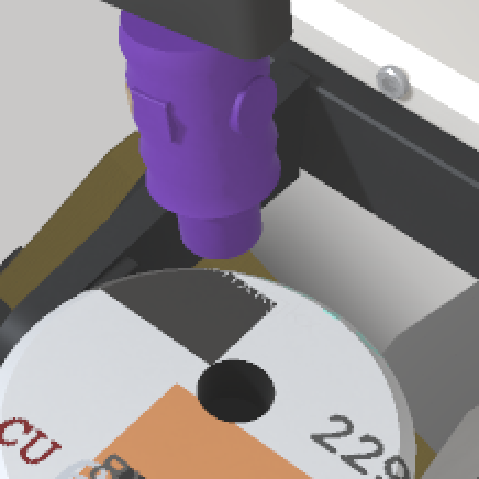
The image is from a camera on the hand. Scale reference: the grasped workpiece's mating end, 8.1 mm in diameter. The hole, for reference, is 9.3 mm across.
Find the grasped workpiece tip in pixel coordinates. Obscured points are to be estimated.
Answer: (222, 232)
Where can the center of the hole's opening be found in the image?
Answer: (235, 390)
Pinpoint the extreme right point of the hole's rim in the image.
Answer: (275, 395)
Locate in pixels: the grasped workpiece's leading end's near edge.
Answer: (218, 259)
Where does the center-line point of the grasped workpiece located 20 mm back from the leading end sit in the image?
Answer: (197, 64)
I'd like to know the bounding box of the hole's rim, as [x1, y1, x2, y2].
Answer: [196, 359, 275, 423]
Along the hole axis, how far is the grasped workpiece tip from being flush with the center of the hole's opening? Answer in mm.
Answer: 28.9 mm
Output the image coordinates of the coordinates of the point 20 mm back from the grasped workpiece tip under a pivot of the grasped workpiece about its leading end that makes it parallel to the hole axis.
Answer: (236, 77)
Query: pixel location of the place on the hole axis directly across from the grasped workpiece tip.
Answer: (257, 221)
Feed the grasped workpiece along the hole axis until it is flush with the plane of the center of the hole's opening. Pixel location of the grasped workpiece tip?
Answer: (205, 401)
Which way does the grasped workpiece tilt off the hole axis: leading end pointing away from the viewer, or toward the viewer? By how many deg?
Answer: Toward, 4°
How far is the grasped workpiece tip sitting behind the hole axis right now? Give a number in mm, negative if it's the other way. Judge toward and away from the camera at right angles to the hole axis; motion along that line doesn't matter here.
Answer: -2.0
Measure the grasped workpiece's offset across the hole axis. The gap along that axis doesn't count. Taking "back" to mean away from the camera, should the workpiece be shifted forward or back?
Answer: back
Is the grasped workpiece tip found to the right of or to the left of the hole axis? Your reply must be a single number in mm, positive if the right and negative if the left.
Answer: -3.4
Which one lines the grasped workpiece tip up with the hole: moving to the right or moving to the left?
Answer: Right
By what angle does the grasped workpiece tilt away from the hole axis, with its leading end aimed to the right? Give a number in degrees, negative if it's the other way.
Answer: 10
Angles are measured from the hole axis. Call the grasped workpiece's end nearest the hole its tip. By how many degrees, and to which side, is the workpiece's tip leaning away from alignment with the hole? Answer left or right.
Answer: 10 degrees, right
